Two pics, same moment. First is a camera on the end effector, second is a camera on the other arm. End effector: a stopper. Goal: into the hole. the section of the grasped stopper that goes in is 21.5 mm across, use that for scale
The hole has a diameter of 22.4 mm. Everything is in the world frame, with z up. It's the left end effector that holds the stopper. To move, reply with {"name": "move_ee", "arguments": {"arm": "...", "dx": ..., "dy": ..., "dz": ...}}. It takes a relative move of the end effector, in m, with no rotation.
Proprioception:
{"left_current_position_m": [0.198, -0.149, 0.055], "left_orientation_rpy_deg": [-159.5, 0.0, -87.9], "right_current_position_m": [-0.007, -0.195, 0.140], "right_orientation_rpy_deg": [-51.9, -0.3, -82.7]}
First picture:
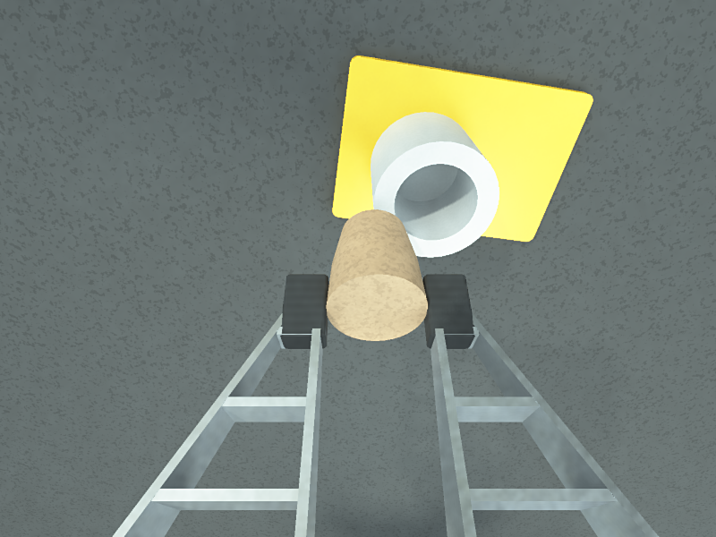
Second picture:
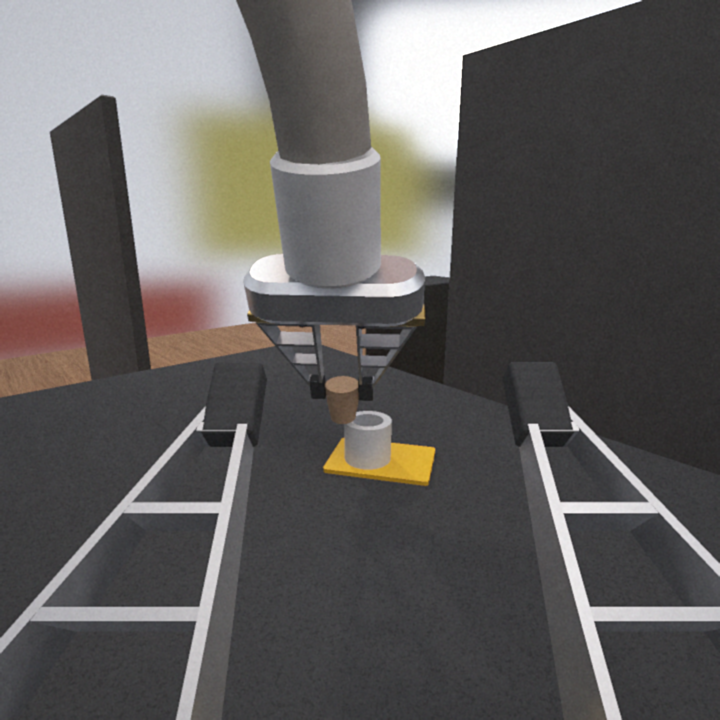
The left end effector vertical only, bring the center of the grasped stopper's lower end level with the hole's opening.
{"name": "move_ee", "arguments": {"arm": "left", "dx": 0.000, "dy": 0.000, "dz": -0.005}}
